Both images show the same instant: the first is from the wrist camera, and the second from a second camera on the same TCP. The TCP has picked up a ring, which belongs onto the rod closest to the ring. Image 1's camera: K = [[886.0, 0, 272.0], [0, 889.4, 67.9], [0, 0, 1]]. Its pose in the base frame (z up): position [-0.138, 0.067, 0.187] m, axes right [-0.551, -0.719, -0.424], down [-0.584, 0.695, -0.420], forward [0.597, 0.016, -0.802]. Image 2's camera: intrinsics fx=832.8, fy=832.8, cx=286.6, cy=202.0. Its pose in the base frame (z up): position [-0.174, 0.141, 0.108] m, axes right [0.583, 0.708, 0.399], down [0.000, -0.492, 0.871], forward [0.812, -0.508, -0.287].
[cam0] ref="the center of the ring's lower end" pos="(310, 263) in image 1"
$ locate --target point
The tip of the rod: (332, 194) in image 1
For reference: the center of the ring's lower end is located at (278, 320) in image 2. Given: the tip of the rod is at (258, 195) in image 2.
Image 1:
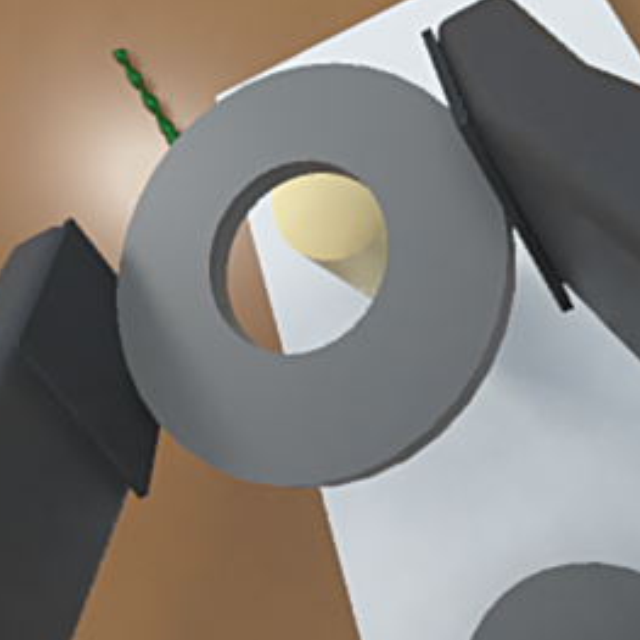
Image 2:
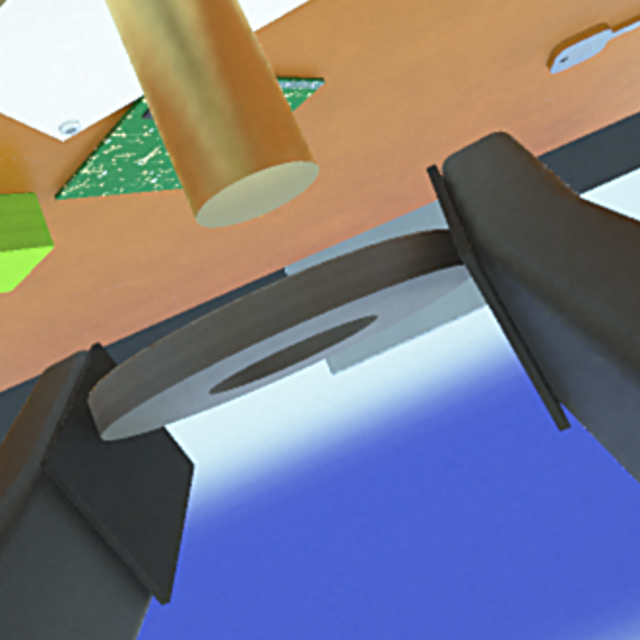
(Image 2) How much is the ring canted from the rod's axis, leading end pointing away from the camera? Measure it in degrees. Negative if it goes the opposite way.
-1
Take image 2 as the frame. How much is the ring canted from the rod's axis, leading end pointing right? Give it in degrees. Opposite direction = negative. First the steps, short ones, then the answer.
Leading end at (278, 320)
10 mm back along its center line: (312, 396)
If it were straight, that would be at (311, 396)
The difference has a component of 0.5 px right
At about 8.34 px/mm, that's 0.5 / 8.34 = 0.1 mm
Its rear end leans asin(0.1 / 10) = 1° that way, so its leading end points left
Answer: -1
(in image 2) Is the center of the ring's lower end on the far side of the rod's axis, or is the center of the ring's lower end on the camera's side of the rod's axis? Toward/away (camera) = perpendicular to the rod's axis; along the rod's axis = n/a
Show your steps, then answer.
Image 2: leading end at (278, 320), rod at (258, 195)
Image 1: leading end at (310, 263), rod at (332, 194)
Let g be the gap along the axis, d the offset away from image 2's camera, and s the offset to the right in image 2
s ≈ -4.3 mm
In image 2 it looks 15.1 mm out along the axis: 0.95 g + 0.31 d + 0.01 s = 15.1
In image 1 it looks 8.0 mm across the axis (down is positive): -0.68 d + 0.74 s = 8.0
Solving: g = 21.3 mm, d = -16.4 mm
Answer: Camera's side
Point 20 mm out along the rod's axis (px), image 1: (275, 147)
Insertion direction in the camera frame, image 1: [0.42, 0.42, 0.80]
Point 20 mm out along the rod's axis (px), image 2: (312, 317)
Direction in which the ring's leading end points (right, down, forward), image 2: [-0.41, -0.87, 0.27]
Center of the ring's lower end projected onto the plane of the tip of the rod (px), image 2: (214, 172)
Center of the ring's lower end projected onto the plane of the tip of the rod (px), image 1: (369, 300)
